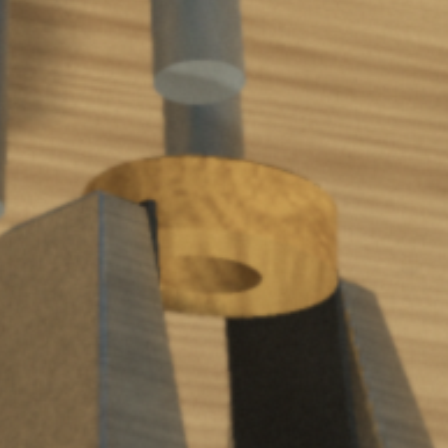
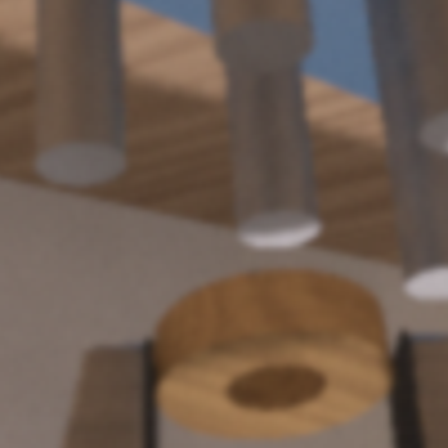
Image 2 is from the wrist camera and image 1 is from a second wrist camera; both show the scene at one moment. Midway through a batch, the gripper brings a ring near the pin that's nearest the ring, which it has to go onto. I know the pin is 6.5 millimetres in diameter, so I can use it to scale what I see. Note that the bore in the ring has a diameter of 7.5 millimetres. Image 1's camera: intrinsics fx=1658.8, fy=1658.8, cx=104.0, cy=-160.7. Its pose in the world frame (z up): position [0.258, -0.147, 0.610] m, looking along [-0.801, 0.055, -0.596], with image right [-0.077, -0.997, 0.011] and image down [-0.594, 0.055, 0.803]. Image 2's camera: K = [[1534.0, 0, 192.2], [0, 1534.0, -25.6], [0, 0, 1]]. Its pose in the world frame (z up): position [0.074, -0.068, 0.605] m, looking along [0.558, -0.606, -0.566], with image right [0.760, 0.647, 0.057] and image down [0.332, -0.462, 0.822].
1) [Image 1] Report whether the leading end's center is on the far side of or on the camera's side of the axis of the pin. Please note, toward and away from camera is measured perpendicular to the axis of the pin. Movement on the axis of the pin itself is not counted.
Far side
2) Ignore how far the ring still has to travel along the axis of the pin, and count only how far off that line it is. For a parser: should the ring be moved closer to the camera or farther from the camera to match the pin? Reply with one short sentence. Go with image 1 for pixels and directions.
It should be moved closer to the camera.
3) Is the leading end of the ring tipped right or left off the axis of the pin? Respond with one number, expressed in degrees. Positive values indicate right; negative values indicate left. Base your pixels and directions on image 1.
6
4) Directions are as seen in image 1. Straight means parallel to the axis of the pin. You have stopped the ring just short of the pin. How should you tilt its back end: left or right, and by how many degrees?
Right, 6°
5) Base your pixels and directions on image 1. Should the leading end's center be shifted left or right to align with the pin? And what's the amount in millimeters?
Left, 0.3 mm
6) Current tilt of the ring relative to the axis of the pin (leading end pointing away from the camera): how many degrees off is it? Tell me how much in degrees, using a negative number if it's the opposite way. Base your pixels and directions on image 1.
-3
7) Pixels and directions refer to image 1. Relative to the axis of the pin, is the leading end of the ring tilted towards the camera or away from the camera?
Towards
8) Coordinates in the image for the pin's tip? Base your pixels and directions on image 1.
[199, 82]
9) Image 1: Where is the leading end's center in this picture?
[209, 203]
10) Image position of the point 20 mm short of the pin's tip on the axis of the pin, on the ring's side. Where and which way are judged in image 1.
[213, 364]
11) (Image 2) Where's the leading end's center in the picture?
[268, 326]
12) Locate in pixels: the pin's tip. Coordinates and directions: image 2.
[278, 229]
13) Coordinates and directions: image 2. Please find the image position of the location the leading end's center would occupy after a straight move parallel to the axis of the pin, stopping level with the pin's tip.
[259, 225]
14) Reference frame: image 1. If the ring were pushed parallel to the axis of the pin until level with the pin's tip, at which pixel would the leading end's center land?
[203, 94]
